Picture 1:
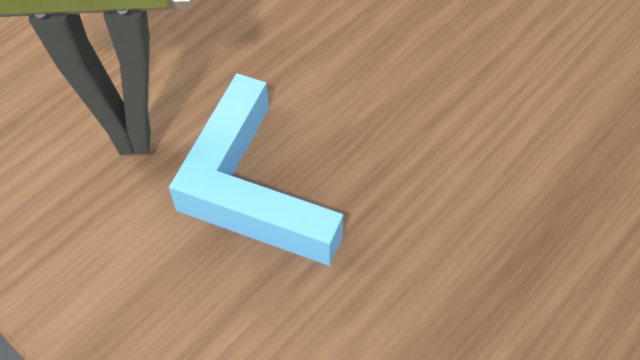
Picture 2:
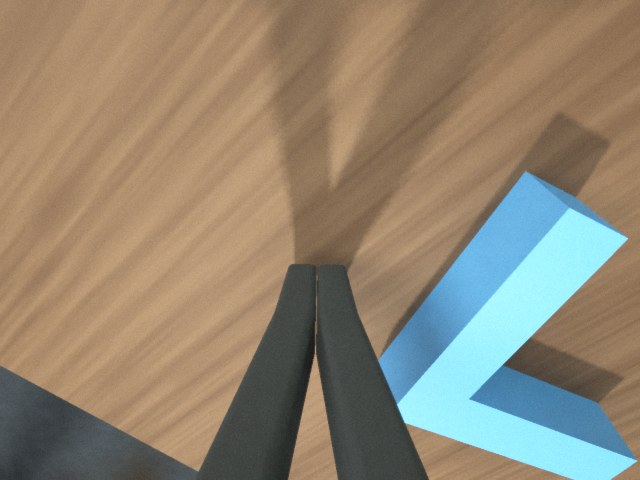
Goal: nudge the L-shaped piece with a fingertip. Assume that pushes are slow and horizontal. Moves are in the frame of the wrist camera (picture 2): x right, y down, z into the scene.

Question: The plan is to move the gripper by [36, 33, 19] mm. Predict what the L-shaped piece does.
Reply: It slides, and turns counterclockwise by about 20° (seen from above).

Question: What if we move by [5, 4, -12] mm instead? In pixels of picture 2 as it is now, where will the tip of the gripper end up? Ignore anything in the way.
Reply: [336, 310]
